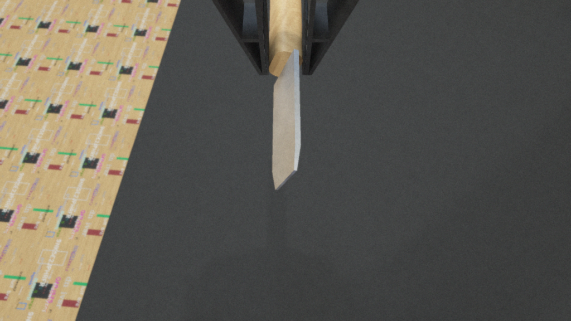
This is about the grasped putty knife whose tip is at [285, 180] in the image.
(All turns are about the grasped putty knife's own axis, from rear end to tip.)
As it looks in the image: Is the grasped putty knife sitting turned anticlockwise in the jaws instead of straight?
No
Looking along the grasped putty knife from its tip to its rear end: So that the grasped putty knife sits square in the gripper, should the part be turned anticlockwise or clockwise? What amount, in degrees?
Anticlockwise, 20°
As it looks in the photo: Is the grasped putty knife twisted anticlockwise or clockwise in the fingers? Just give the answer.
Clockwise
